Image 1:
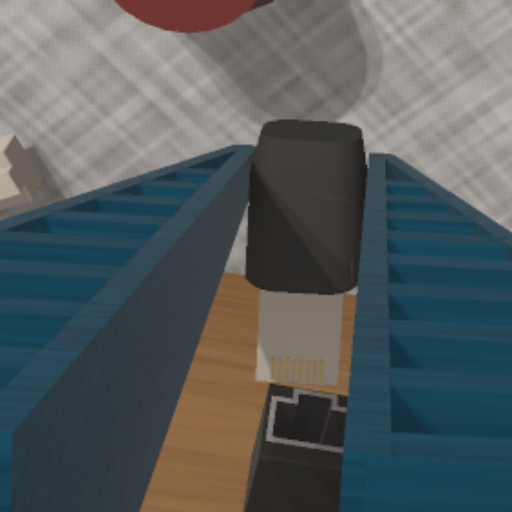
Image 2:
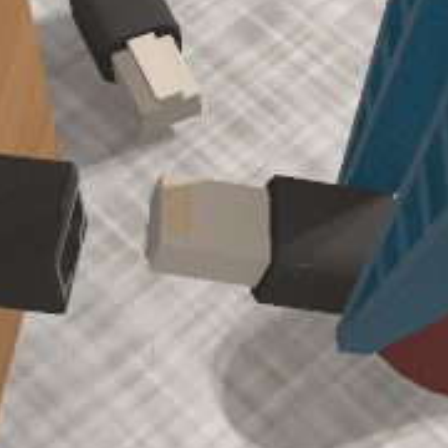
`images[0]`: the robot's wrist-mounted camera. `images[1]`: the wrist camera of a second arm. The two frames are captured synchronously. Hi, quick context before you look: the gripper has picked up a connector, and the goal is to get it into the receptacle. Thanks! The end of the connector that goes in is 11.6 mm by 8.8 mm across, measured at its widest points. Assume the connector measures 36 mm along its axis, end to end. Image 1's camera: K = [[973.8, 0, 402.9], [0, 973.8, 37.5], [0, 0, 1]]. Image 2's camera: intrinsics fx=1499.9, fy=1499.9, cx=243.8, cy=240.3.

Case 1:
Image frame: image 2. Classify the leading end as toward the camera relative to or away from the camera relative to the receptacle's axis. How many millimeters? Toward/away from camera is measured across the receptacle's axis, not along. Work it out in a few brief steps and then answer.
Image 2: leading end at (154, 221), receptacle at (71, 240)
Image 1: leading end at (298, 373), receptacle at (313, 424)
Let g be the gap along the axis, d the offset away from image 2's camera, and s the offset downward in image 2
s ≈ -3.8 mm
In image 2 it looks 10.5 mm out along the axis: 0.98 g + 0.21 d = 10.5
In image 1 it looks -4.1 mm across the axis (right is positive): -0.65 d + 0.76 s = -4.1
Solving: g = 10.3 mm, d = 1.9 mm
Answer: away, 1.9 mm

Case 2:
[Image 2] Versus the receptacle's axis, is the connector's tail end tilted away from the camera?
yes
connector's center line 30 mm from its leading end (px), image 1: (309, 174)
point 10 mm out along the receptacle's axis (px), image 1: (326, 377)
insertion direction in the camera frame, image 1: [-0.24, 0.87, 0.43]
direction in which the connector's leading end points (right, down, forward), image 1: [-0.07, 0.99, 0.15]
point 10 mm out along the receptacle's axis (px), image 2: (146, 249)
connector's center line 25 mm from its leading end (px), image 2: (333, 249)
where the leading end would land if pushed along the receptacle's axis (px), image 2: (77, 211)
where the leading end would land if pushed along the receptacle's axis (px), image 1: (285, 422)

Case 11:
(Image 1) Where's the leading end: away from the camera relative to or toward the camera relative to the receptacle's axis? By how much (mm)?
toward, 1.0 mm

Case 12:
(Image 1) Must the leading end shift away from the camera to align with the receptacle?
yes
